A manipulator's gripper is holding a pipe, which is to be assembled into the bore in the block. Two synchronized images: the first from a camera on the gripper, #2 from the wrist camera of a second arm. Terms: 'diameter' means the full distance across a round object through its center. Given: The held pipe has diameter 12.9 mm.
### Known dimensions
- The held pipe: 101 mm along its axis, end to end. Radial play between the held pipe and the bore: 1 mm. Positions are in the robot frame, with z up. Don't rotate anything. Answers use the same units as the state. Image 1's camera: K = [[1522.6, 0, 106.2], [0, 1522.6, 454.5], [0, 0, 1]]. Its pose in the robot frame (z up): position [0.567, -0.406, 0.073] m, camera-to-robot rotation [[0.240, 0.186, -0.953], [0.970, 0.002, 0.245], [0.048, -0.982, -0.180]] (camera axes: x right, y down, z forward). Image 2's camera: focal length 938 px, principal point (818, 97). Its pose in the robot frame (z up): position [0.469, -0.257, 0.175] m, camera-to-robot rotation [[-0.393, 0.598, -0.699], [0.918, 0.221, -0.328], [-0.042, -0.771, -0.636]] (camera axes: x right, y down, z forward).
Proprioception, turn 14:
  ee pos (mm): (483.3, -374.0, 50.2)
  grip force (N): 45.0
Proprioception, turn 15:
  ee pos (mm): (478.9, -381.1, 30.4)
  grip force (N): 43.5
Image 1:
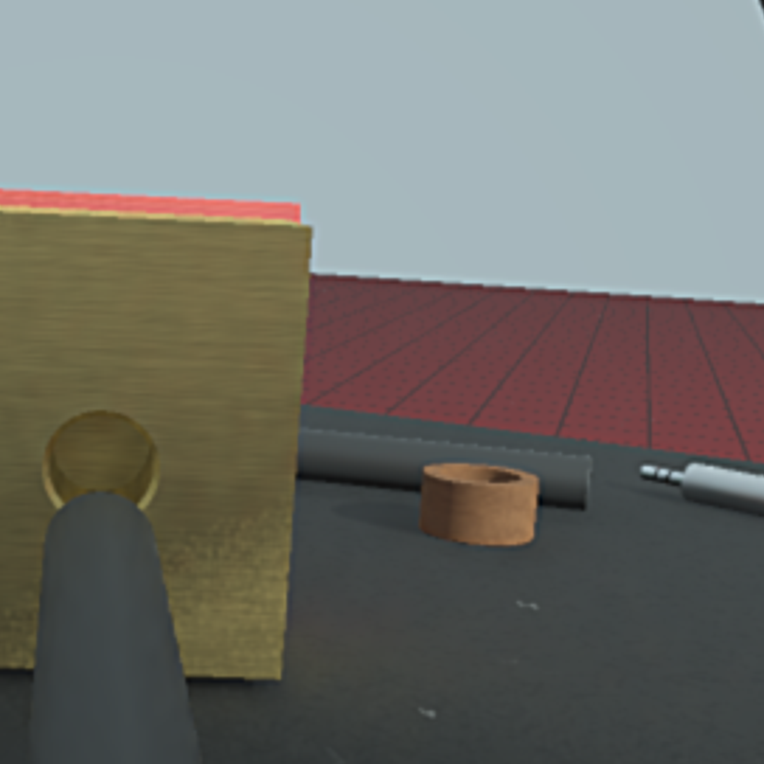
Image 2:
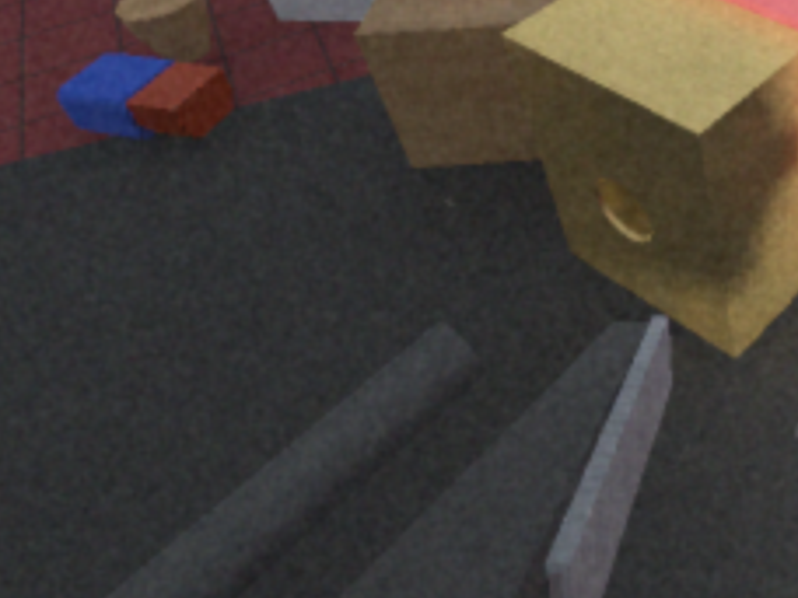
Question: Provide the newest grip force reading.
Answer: 43.5 N
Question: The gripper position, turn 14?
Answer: (483.3, -374.0, 50.2)
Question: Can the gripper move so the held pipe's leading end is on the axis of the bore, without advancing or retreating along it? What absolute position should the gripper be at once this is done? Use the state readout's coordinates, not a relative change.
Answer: (478.9, -381.0, 31.5)
